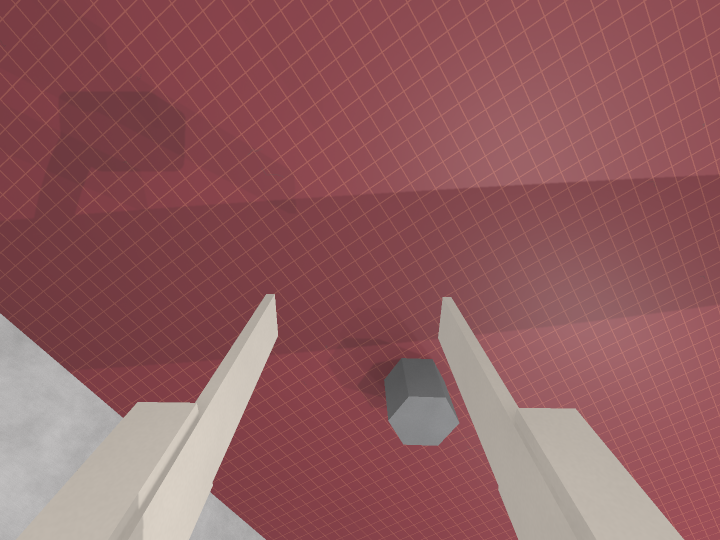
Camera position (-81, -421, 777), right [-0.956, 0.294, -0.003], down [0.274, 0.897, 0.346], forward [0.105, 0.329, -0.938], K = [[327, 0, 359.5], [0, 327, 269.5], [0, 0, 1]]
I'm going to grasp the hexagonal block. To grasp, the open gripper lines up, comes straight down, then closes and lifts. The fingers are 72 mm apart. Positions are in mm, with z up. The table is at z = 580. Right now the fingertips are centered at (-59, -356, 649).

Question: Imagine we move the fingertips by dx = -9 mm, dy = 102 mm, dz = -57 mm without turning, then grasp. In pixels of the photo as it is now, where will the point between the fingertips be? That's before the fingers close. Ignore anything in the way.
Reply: (413, 397)

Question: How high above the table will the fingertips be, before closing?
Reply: 12 mm

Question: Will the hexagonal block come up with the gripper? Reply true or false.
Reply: true
